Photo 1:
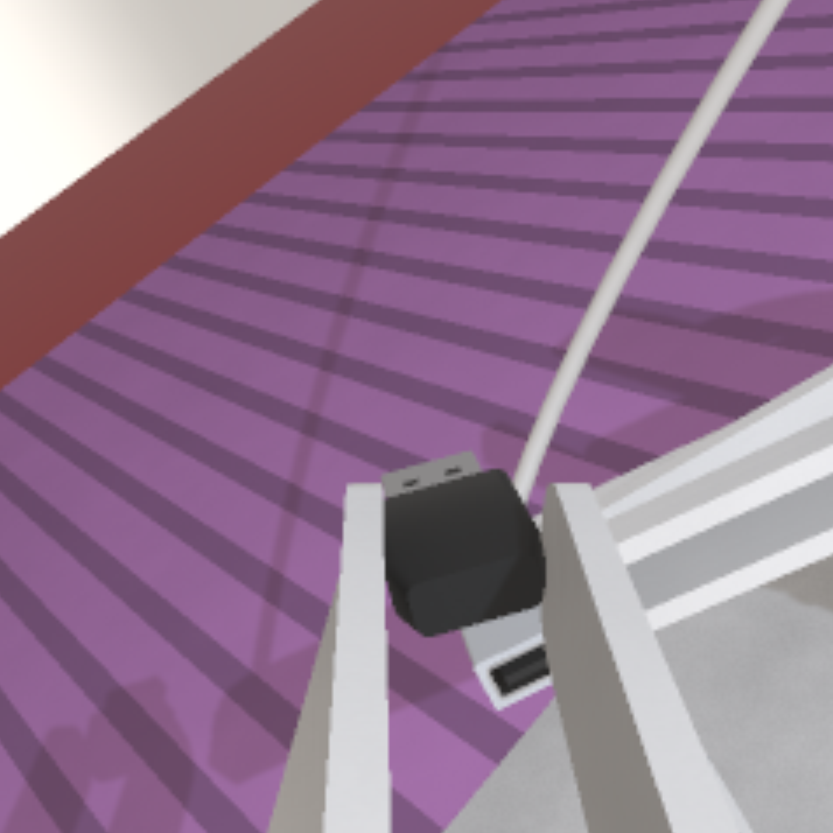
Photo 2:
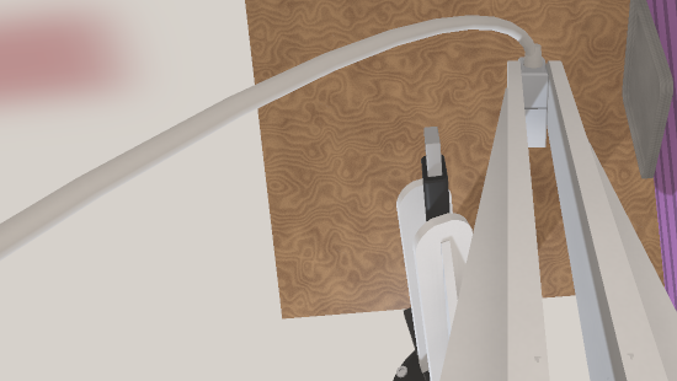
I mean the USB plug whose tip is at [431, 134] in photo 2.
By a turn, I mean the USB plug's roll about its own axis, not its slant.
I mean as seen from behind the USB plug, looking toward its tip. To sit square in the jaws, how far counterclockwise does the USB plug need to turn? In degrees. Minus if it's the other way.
-14

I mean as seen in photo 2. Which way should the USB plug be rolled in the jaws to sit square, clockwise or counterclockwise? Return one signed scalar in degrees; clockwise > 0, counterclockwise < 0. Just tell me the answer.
-14
